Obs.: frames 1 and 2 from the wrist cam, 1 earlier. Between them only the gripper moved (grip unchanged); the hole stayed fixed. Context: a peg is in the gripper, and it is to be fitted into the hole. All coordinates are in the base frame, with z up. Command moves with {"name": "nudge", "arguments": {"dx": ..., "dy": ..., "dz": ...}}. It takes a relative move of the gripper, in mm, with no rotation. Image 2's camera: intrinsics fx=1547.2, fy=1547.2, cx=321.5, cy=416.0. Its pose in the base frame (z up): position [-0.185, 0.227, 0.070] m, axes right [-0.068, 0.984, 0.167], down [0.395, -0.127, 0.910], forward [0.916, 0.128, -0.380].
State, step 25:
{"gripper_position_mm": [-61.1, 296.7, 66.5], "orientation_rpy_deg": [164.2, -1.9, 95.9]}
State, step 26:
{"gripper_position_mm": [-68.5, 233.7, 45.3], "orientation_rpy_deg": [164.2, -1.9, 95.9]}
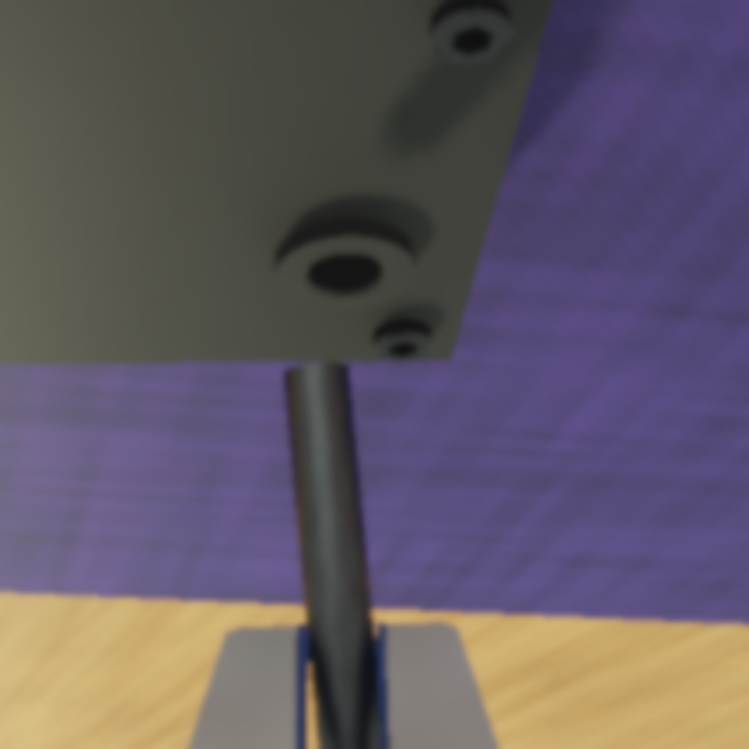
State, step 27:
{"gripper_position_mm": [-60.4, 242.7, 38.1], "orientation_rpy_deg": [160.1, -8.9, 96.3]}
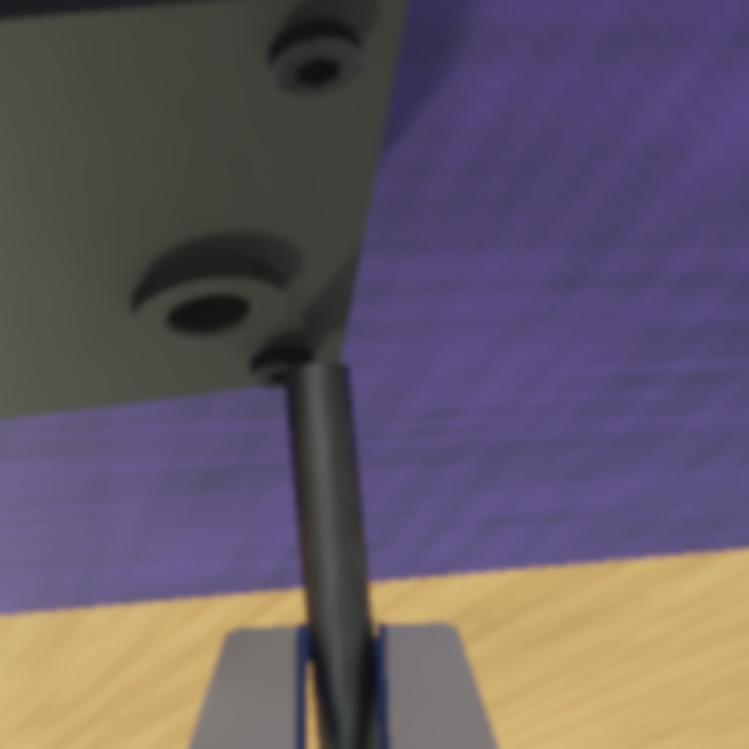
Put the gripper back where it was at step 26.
{"name": "nudge", "arguments": {"dx": -8.1, "dy": -9.0, "dz": 7.2}}
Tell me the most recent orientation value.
[160.1, -8.9, 96.3]
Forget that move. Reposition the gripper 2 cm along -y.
{"name": "nudge", "arguments": {"dx": 0.0, "dy": -20.0, "dz": 0.0}}
